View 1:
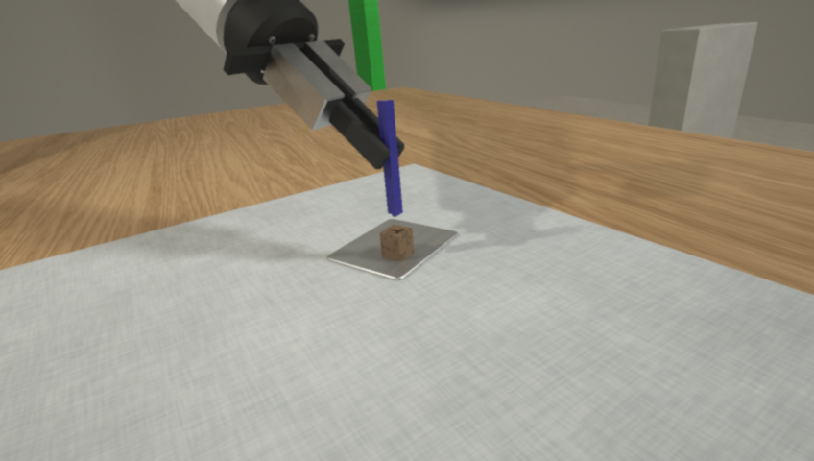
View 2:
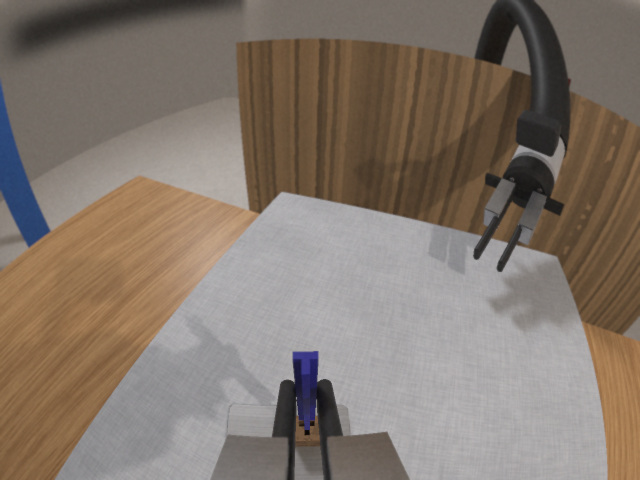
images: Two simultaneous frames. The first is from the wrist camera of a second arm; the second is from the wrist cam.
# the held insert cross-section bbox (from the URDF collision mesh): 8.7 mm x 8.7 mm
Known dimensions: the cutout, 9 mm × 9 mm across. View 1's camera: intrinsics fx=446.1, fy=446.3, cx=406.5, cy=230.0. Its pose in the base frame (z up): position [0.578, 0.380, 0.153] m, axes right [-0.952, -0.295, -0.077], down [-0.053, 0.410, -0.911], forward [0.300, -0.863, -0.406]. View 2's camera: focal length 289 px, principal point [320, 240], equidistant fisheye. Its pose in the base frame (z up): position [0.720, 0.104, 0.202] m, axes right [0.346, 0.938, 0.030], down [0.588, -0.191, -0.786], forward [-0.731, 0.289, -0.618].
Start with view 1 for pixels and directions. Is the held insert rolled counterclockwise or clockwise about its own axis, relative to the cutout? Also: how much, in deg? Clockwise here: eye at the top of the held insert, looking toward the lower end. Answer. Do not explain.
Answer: 0°
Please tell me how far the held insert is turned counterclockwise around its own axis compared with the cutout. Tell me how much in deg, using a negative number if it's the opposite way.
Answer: 0
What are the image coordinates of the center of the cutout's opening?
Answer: [395, 230]
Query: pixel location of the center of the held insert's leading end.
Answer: [394, 213]
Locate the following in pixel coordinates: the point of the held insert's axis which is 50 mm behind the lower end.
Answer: [387, 140]
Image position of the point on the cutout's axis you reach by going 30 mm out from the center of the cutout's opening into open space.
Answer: [391, 189]
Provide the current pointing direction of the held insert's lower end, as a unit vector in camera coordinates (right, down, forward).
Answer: [0.07, 0.91, 0.41]
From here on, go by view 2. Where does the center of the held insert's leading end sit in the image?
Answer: [307, 422]
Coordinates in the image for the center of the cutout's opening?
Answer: [307, 428]
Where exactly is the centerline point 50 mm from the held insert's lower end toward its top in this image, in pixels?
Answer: [306, 390]
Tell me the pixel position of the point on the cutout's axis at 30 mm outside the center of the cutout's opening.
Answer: [306, 413]
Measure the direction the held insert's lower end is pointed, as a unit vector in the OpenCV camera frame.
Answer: [-0.03, 0.79, 0.61]
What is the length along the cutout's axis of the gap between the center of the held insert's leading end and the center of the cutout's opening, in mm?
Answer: 12.3 mm
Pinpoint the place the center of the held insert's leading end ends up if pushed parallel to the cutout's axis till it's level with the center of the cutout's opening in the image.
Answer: [307, 428]
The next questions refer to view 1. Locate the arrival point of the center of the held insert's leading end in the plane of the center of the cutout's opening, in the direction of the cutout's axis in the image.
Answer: [395, 230]
